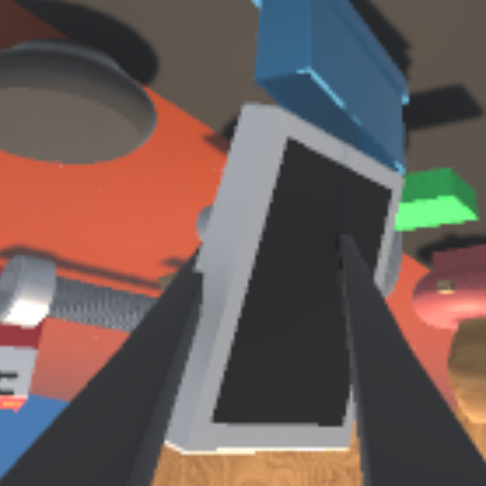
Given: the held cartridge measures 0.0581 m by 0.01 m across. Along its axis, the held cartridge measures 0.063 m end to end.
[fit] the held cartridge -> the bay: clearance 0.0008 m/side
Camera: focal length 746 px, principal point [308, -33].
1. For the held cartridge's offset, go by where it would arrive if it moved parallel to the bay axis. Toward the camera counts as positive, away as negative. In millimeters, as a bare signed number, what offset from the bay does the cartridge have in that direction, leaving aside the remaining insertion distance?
3.3
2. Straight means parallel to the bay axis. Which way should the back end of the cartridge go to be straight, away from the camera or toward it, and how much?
Toward the camera, 13.8 degrees.
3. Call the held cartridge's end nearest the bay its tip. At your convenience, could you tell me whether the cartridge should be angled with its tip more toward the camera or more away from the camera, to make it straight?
Away
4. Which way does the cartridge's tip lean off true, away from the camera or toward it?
Toward
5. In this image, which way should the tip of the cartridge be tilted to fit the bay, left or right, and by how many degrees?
Left, 13.5 degrees
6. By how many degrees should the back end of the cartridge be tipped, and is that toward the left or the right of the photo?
13.5°, toward the right.
